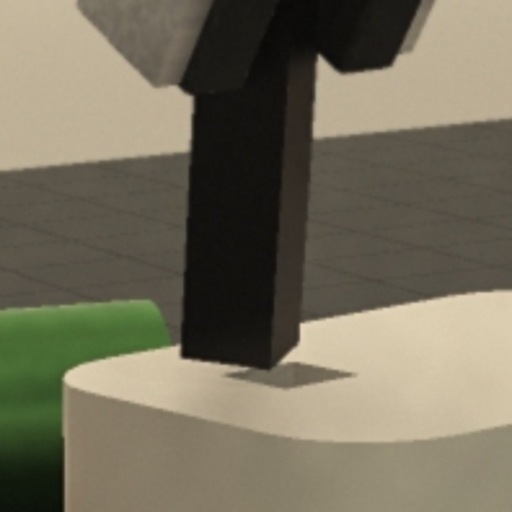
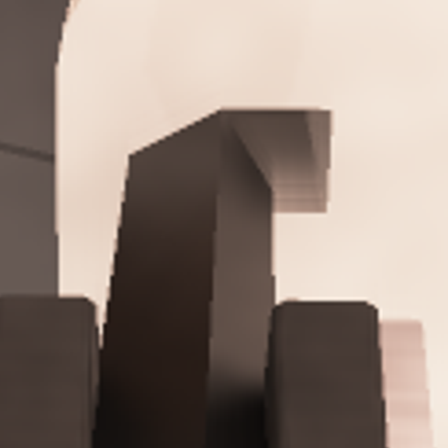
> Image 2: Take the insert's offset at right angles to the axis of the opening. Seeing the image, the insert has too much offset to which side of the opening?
The left
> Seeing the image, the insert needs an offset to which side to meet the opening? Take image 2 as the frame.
The right
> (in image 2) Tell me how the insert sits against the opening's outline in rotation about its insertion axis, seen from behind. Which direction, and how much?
Counterclockwise, 31 degrees
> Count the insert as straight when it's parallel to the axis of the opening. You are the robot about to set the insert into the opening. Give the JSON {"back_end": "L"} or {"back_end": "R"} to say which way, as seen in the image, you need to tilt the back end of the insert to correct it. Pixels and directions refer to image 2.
{"back_end": "R"}
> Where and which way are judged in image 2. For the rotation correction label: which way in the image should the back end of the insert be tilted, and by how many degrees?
Right, 3°
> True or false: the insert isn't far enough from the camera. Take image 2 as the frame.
True
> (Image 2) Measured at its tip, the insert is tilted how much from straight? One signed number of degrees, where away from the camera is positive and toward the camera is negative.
-7°
